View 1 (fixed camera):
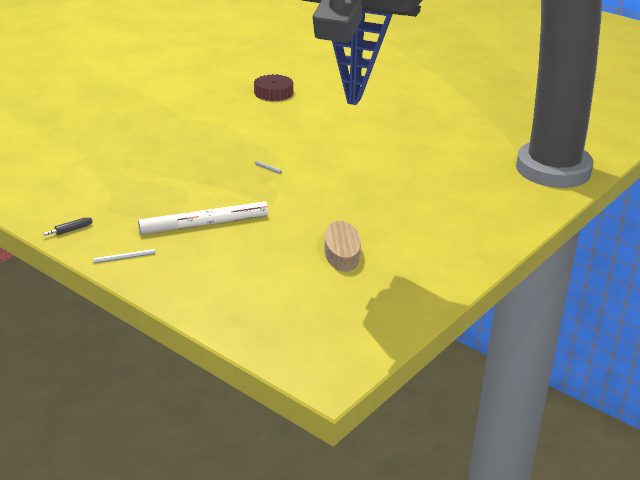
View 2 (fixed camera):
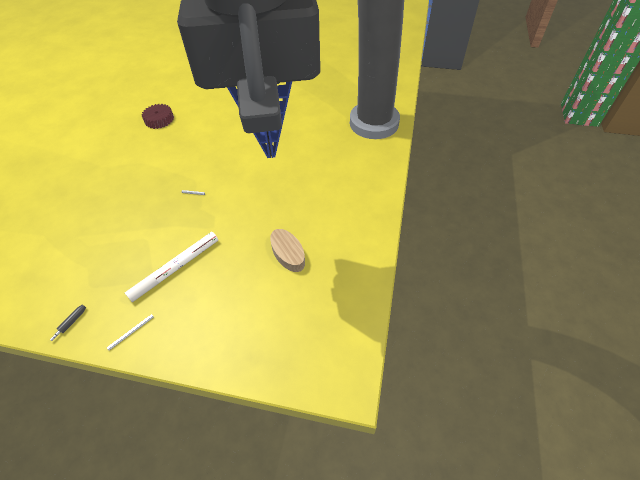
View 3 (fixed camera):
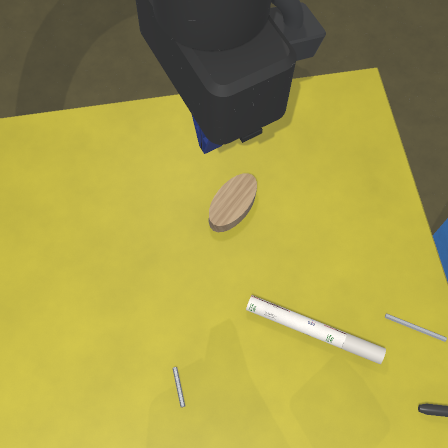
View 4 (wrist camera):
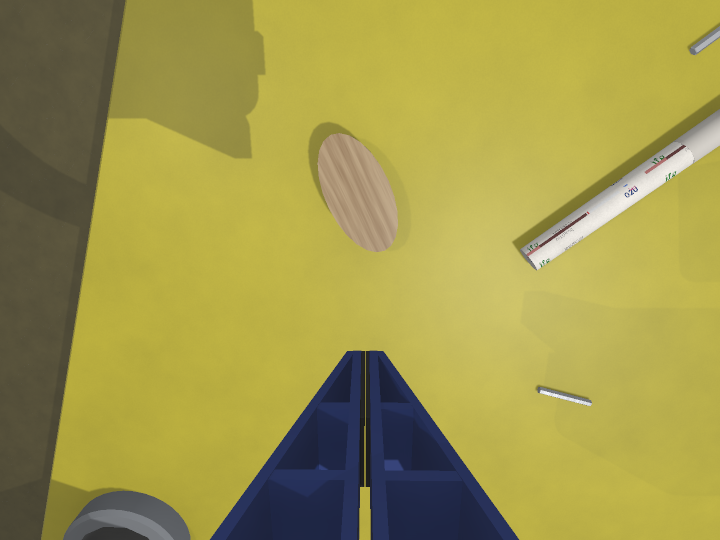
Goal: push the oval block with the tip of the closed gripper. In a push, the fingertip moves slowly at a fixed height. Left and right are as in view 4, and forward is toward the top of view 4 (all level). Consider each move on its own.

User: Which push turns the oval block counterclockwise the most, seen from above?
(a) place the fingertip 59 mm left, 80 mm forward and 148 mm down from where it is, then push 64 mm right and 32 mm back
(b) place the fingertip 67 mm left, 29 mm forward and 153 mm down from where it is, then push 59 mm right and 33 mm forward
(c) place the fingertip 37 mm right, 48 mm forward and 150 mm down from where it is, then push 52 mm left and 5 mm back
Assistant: (c)

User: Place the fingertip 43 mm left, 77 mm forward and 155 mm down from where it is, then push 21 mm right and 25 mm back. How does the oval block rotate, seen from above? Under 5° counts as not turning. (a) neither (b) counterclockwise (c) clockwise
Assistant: a

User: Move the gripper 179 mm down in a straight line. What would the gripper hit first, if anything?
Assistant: The oval block

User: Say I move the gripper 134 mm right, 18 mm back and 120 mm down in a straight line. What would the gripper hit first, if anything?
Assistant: Nothing

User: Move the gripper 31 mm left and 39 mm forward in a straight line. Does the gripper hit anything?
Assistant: No.

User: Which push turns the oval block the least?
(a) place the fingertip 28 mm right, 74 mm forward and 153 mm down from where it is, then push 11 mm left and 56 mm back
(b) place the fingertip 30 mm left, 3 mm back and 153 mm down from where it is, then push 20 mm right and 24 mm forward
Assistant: (b)

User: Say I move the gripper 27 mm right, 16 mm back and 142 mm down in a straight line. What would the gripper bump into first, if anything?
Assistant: Nothing

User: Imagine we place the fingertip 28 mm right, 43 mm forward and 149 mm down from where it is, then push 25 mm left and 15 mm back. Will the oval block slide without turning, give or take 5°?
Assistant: No.

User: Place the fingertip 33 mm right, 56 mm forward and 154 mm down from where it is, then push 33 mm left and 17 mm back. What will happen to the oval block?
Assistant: It slides, and turns counterclockwise by about 5° (seen from above).

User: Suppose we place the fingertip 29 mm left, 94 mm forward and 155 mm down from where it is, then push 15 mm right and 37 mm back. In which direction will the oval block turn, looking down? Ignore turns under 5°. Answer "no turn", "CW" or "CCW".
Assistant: no turn
